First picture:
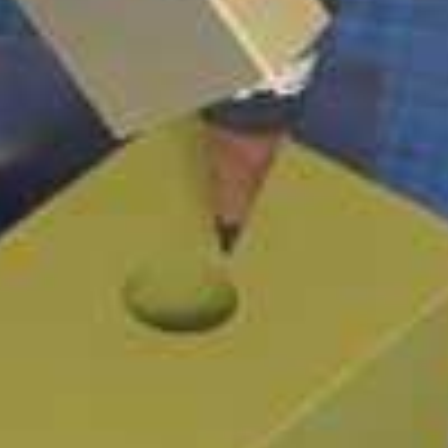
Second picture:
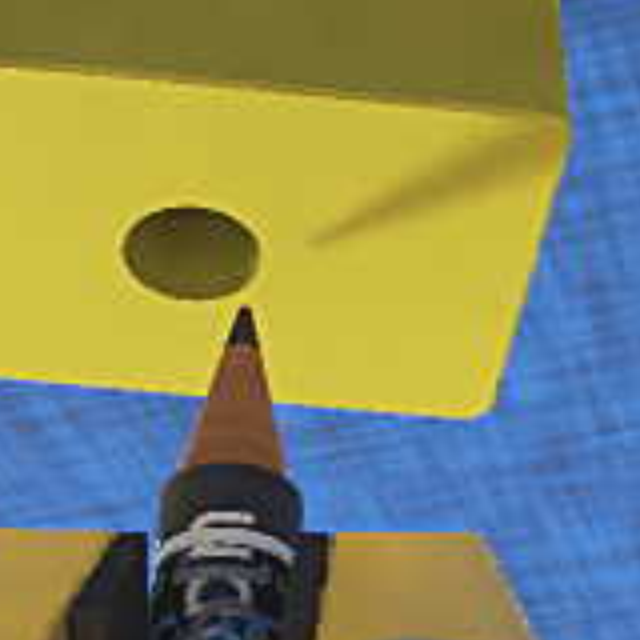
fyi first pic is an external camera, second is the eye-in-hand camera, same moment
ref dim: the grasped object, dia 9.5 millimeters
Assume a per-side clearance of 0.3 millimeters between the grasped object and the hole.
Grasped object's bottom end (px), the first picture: (226, 251)
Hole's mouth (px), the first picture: (179, 296)
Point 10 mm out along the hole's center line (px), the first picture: (191, 209)
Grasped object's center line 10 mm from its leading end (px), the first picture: (239, 162)
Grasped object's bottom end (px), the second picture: (245, 310)
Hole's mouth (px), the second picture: (192, 255)
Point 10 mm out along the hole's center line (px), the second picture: (182, 362)
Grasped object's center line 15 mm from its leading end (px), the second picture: (233, 482)
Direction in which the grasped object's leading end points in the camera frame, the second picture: [0.00, -0.78, 0.63]
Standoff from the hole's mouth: 4 mm
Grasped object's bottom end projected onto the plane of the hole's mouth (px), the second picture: (247, 273)
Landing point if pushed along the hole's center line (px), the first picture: (221, 281)
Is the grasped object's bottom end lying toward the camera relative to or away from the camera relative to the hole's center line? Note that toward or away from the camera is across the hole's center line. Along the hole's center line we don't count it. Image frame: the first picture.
Away
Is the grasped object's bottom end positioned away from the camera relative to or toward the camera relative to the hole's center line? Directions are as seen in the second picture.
Away
